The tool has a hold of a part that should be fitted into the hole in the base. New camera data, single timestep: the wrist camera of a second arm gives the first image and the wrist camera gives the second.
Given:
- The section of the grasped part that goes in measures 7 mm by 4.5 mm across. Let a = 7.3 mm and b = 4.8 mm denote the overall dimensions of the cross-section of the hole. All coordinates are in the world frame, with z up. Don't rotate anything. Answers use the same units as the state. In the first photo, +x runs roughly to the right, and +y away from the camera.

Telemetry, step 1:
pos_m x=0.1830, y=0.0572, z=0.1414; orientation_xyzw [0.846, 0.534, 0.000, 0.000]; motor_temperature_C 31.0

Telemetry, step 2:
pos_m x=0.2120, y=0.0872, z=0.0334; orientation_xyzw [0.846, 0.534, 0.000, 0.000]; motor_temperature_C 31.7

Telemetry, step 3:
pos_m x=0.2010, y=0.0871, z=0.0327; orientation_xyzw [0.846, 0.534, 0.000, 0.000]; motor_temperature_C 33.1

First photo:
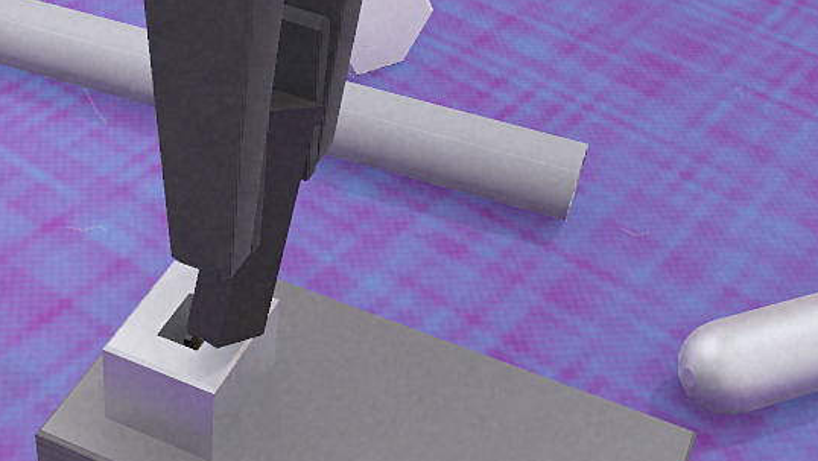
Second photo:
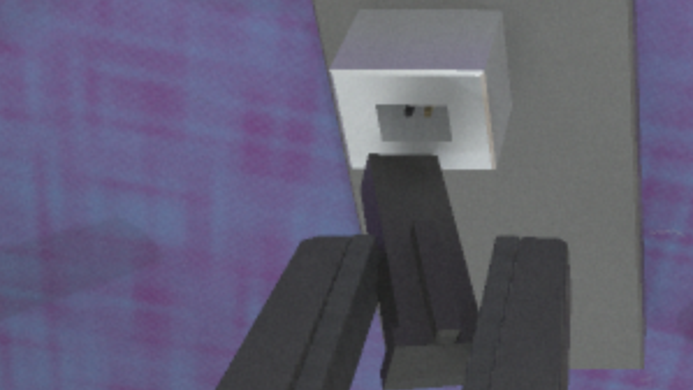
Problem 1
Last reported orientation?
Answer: [0.846, 0.534, 0.000, 0.000]
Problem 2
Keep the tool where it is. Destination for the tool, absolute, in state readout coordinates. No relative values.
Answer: x=0.2010, y=0.0871, z=0.0327
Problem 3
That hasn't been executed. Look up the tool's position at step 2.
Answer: x=0.2120, y=0.0872, z=0.0334
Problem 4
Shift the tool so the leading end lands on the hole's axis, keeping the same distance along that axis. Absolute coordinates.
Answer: x=0.1977, y=0.0907, z=0.0327
